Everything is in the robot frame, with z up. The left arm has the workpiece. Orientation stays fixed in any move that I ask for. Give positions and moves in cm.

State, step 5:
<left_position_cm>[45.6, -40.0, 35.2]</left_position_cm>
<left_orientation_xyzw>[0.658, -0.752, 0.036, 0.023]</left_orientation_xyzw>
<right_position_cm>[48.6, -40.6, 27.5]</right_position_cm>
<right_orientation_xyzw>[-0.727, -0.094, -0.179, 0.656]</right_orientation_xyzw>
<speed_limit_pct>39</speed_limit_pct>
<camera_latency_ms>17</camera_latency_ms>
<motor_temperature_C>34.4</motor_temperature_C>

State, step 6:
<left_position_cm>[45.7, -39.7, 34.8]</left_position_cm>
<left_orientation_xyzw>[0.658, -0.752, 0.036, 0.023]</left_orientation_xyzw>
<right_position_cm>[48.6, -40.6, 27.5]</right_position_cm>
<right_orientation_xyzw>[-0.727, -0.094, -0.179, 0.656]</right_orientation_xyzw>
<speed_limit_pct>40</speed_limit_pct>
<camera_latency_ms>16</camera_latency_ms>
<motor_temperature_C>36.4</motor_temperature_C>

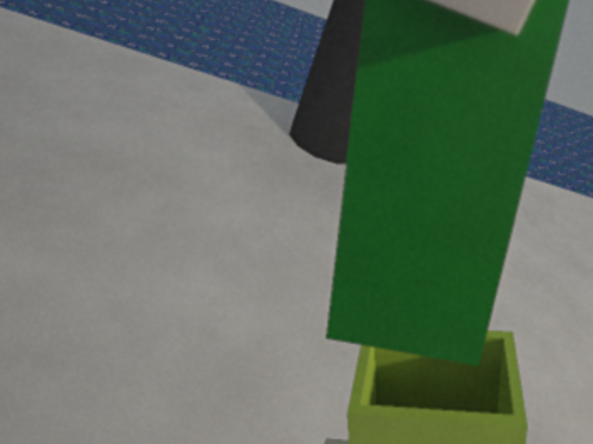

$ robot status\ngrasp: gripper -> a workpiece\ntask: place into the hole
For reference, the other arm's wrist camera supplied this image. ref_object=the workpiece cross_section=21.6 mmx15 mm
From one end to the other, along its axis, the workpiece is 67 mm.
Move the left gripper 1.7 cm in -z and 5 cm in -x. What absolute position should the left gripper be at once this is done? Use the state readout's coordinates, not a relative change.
[40.7, -39.7, 33.1]

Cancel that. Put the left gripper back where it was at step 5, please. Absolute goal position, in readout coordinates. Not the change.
[45.6, -40.0, 35.2]

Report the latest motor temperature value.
36.4 C
